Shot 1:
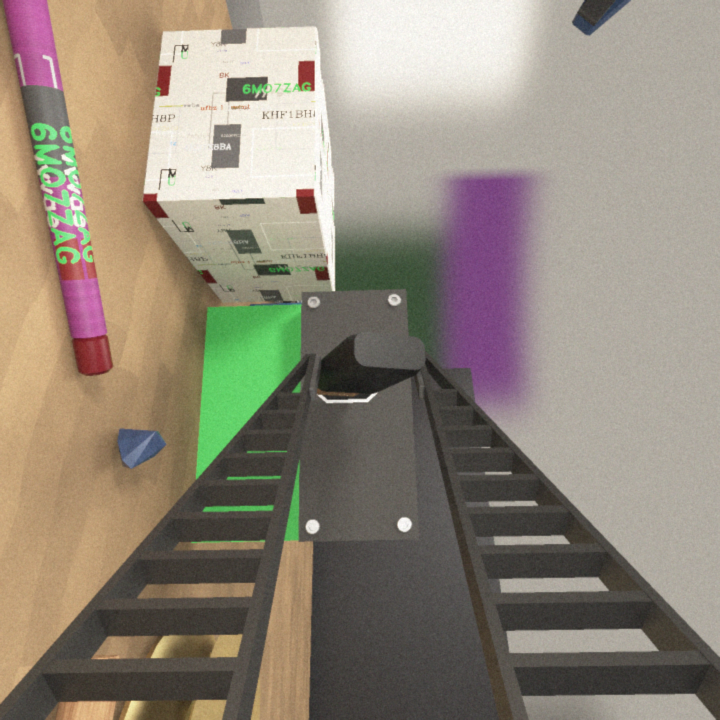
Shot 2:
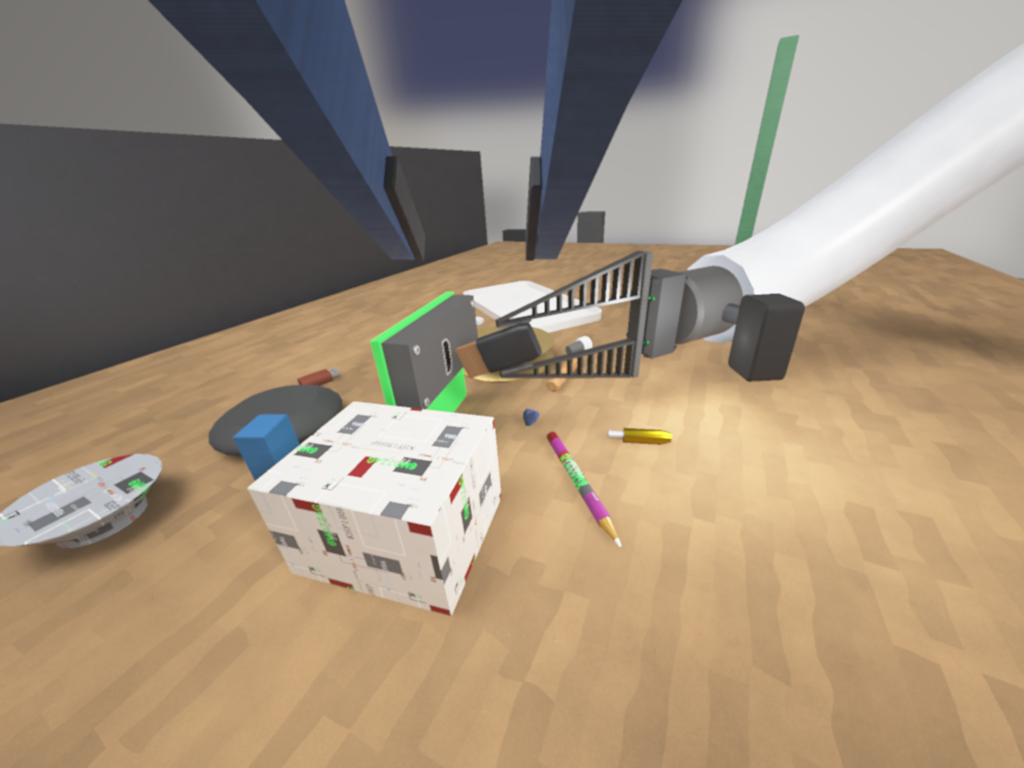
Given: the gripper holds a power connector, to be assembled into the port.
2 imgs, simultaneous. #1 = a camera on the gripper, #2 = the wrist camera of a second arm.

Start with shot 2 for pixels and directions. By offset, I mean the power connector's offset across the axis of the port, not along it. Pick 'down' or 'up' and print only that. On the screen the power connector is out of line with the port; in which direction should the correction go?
up
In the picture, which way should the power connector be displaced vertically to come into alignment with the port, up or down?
Up
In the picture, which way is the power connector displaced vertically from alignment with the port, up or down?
Down
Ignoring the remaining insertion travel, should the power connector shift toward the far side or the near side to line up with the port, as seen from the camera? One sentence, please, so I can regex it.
It should shift toward the near side.
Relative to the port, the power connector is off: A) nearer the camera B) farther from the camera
B
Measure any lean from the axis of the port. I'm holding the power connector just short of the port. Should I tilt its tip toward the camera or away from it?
Toward the camera.
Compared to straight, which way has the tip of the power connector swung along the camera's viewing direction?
Away from the camera
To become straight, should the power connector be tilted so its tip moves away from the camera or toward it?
It should be tilted so its tip moves toward the camera.
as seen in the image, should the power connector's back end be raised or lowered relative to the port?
it should be lowered.
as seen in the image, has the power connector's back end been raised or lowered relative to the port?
it's been raised.
